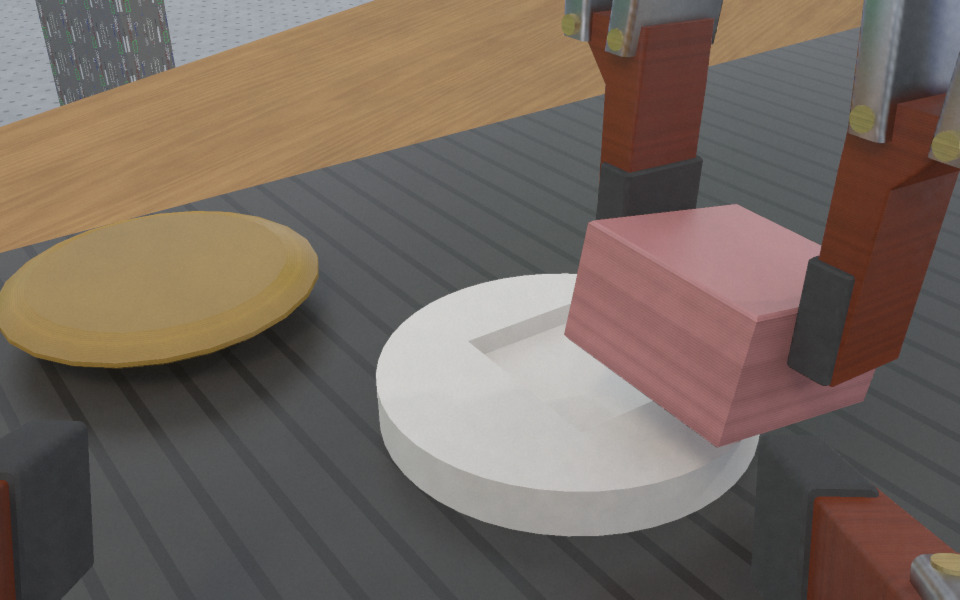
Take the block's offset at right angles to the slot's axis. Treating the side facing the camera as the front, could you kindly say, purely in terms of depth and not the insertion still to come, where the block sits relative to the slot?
In front of it
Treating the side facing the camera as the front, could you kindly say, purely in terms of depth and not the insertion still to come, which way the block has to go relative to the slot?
Toward the back
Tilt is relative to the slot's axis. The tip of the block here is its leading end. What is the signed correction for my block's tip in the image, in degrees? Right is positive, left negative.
9°
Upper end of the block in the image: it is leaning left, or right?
right
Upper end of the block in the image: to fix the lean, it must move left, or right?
left
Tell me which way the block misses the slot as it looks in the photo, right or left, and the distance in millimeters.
Right, 26.8 millimeters
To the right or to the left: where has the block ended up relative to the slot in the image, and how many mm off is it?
To the right, 26.8 mm
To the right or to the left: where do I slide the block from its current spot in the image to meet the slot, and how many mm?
To the left, 26.8 mm
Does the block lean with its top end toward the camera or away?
away
